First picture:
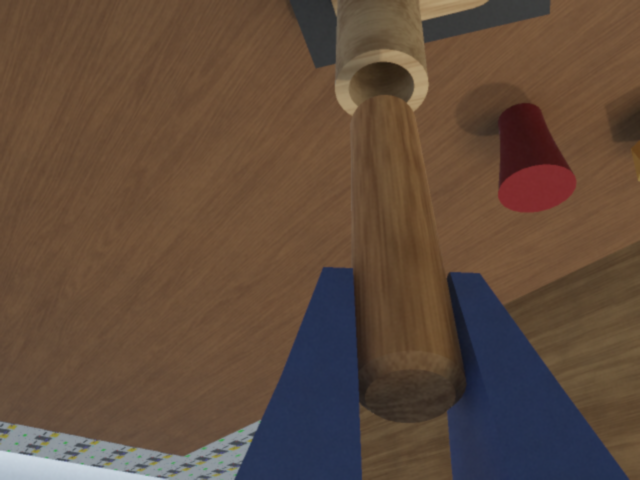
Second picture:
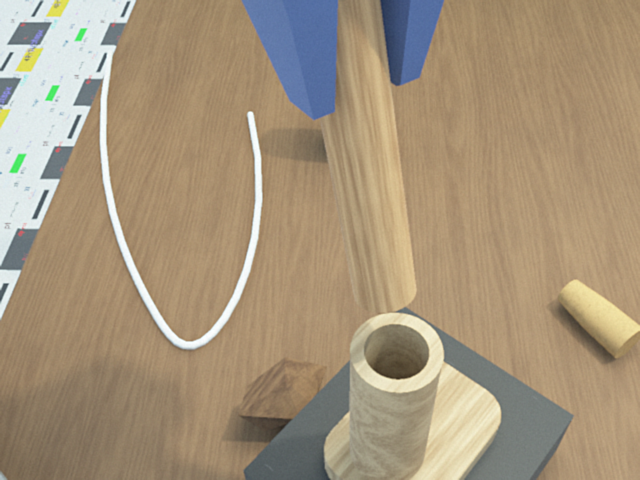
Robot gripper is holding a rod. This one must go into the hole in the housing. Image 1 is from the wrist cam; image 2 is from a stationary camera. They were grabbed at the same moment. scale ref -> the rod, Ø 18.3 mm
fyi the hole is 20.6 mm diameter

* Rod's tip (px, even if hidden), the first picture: (382, 122)
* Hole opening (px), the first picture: (381, 88)
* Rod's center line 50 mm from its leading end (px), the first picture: (393, 231)
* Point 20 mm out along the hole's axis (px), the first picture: (383, 133)
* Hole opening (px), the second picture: (396, 351)
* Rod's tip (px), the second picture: (385, 297)
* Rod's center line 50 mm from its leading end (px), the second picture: (362, 148)
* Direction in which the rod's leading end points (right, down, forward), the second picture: [0.18, 0.80, 0.58]
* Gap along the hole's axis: 21.6 mm
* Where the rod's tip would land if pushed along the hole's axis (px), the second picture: (383, 337)
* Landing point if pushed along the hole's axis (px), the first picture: (380, 72)
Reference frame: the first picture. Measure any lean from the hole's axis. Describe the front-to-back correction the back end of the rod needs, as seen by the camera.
Leaning away from the camera
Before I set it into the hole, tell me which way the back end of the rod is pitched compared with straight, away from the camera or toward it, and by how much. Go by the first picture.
Toward the camera by 16°
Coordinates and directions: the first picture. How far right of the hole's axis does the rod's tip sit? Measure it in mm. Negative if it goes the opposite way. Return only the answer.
0.0
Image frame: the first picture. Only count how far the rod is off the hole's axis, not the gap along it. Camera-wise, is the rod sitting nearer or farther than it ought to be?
nearer
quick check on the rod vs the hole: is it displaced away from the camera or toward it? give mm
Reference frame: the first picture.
toward the camera, 6.3 mm
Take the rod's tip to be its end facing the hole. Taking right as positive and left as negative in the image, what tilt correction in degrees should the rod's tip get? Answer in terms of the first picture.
2°
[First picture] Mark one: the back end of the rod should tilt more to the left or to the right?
left
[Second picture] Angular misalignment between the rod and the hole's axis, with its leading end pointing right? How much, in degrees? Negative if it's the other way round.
10
